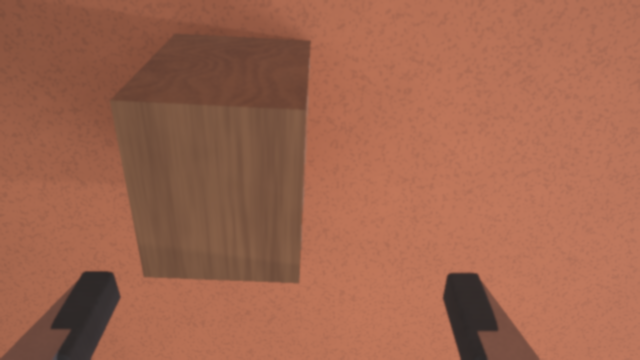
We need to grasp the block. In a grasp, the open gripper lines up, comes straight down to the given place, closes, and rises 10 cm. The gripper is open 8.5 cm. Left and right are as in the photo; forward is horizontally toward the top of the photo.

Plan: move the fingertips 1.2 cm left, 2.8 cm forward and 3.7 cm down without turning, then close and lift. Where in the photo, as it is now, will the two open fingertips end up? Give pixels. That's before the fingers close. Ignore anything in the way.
[102, 125] and [389, 126]

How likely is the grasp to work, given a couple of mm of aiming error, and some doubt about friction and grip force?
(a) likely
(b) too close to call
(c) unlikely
a

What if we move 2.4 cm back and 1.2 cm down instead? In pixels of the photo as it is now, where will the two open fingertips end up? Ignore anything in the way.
[149, 314] and [425, 315]
